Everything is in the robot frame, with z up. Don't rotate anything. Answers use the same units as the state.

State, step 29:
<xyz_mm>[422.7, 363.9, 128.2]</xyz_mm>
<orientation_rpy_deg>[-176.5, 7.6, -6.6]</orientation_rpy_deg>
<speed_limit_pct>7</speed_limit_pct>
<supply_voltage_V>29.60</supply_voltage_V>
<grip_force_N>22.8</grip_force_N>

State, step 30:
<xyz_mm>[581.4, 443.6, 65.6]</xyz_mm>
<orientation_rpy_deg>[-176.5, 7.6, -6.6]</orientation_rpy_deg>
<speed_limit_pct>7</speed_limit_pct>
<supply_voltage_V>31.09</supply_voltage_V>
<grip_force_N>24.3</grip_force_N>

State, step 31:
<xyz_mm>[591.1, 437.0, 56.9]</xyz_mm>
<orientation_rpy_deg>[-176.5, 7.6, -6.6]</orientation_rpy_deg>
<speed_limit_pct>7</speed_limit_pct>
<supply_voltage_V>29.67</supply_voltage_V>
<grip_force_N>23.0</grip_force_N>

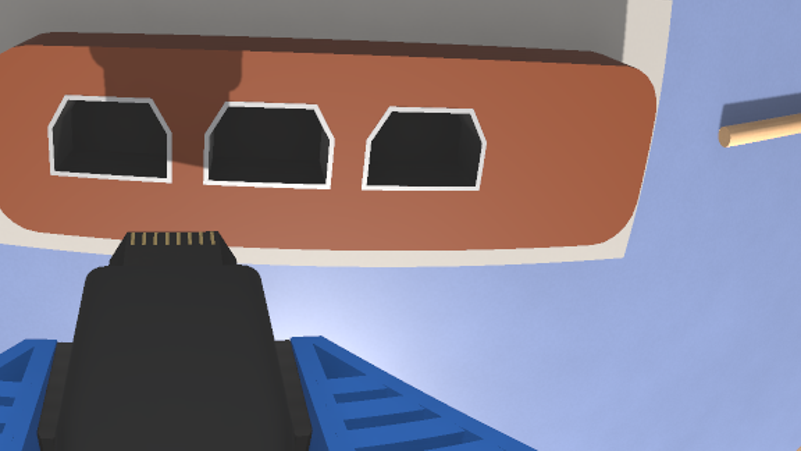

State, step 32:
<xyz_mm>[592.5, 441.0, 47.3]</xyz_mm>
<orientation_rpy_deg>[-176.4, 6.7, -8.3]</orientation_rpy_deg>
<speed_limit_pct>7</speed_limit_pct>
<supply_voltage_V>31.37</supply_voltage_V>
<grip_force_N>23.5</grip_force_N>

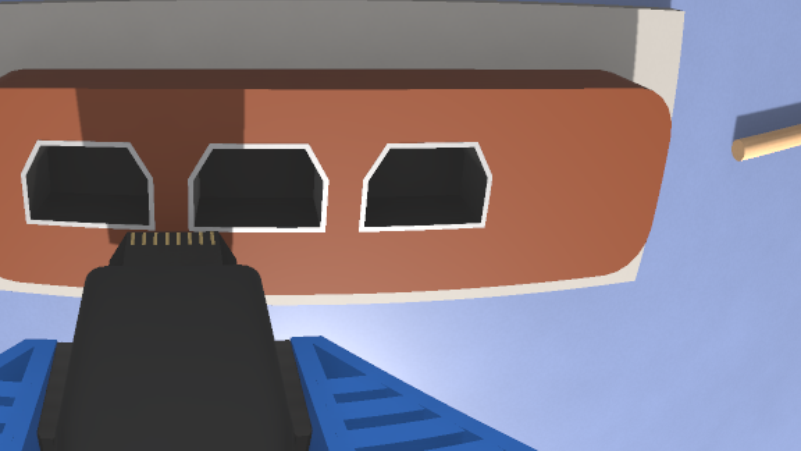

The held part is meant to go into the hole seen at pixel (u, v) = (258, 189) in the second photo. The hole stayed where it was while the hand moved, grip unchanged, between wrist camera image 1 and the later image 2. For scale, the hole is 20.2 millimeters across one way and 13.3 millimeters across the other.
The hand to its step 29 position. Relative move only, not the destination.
[-169.8, -77.1, 80.9]

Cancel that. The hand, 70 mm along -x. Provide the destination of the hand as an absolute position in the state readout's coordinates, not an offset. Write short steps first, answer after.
Now at [592.5, 441.0, 47.3]
Move by [-70.0, 0.0, 0.0]
x: 592.5 - 70.0 = 522.5
y: 441.0 + 0.0 = 441.0
z: 47.3 + 0.0 = 47.3
So: [522.5, 441.0, 47.3]
